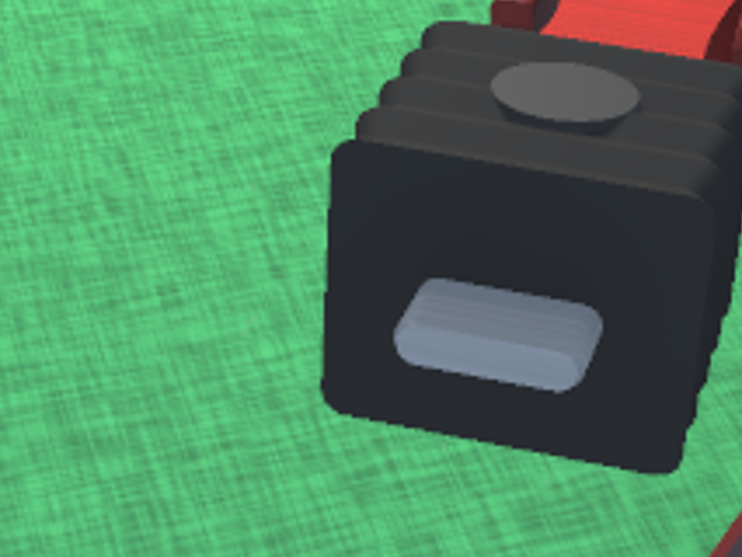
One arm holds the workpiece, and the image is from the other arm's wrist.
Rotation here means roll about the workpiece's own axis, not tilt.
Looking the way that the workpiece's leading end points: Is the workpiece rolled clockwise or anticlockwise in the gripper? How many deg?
Anticlockwise, 2.7°
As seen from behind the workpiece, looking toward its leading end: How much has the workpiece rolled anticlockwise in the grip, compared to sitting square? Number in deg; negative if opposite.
2.7
